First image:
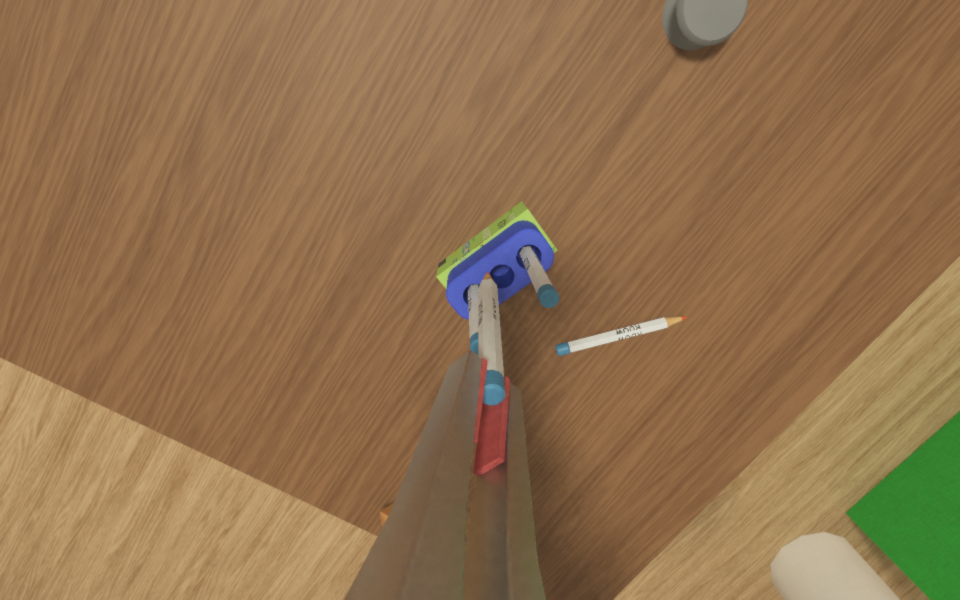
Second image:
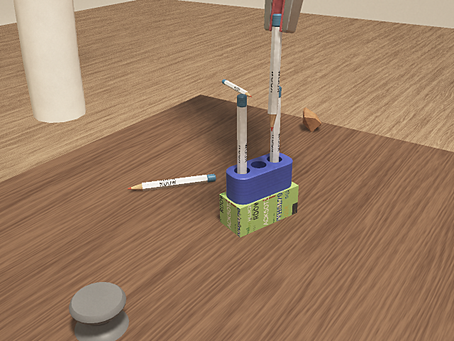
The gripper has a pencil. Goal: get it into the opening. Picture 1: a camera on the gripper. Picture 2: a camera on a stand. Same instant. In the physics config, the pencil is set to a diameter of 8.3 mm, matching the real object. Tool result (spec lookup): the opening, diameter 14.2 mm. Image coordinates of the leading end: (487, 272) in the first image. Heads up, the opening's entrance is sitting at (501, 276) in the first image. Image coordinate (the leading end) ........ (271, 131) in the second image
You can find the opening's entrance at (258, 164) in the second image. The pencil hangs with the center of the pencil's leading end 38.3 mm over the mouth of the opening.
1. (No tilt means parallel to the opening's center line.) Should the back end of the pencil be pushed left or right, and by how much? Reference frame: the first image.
Right, 3°

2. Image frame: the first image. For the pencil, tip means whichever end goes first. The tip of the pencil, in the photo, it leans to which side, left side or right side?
right

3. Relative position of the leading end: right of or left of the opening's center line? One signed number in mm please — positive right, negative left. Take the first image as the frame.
-6.9

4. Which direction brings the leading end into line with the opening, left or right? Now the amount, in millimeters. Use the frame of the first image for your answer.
6.9 mm right

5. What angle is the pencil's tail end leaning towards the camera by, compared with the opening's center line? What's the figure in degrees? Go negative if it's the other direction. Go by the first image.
-7

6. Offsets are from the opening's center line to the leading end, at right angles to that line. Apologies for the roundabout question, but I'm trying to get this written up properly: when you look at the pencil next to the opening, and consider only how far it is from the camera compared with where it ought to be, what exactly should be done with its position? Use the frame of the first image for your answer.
Move it farther from the camera

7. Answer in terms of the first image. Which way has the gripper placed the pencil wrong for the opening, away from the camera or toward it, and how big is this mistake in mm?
Toward the camera, 15.8 mm.
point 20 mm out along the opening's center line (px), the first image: (504, 288)
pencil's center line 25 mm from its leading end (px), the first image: (488, 296)
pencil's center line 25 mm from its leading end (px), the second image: (273, 101)
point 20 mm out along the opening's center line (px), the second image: (258, 144)
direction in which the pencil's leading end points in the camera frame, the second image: [-0.02, 0.94, 0.34]
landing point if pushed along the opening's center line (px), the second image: (270, 171)
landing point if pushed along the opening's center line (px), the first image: (483, 252)
